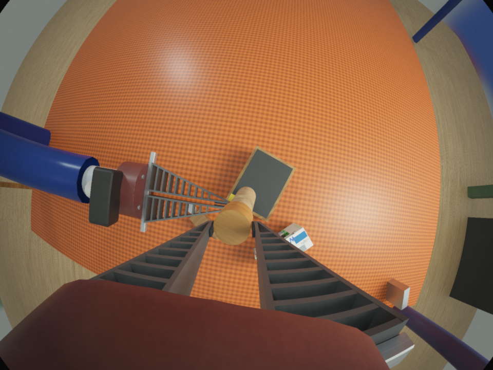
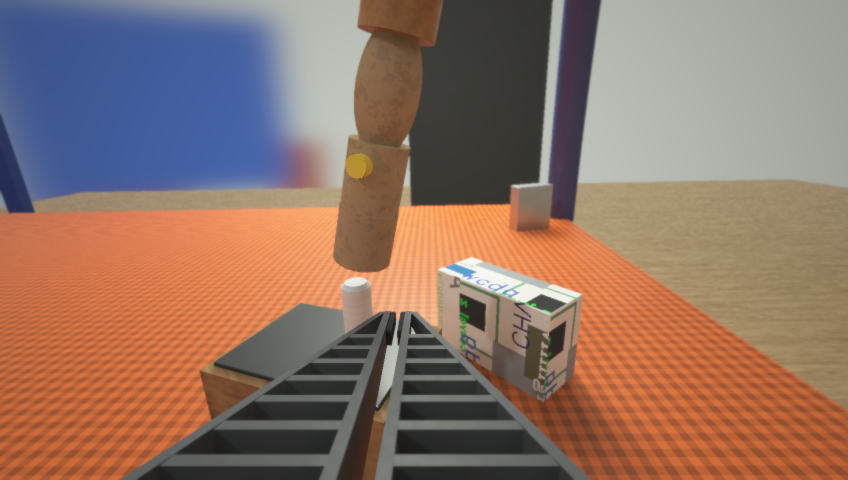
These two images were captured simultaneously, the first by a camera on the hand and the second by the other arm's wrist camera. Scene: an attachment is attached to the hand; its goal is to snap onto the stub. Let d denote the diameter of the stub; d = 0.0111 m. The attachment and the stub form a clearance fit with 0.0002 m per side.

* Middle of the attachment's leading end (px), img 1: (246, 196)
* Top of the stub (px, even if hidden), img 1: (246, 193)
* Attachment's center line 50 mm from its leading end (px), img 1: (240, 208)
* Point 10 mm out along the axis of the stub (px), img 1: (246, 193)
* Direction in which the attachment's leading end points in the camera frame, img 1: [0.09, -0.14, 0.99]
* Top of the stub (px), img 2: (355, 281)
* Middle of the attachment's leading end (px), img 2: (361, 259)
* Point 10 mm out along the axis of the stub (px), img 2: (353, 256)
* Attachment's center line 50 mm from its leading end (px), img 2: (383, 116)
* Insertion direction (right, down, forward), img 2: [0.02, 0.95, 0.30]
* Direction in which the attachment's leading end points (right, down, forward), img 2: [-0.20, 0.91, 0.36]
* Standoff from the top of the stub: 8.7 mm
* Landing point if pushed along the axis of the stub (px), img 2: (363, 281)
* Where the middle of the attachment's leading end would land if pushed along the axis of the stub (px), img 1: (246, 196)
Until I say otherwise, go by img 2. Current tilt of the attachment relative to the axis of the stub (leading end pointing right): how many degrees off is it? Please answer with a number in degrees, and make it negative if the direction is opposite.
-12
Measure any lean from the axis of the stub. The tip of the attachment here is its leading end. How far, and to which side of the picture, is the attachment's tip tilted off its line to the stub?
12° to the left
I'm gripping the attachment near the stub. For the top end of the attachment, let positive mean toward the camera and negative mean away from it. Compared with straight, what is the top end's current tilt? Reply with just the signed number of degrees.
7
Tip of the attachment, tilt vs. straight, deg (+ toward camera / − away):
-7°
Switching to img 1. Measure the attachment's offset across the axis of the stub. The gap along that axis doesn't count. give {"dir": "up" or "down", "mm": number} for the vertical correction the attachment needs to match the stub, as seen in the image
{"dir": "up", "mm": 2.9}
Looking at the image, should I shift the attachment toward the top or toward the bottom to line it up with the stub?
Shift it toward the top of the image.
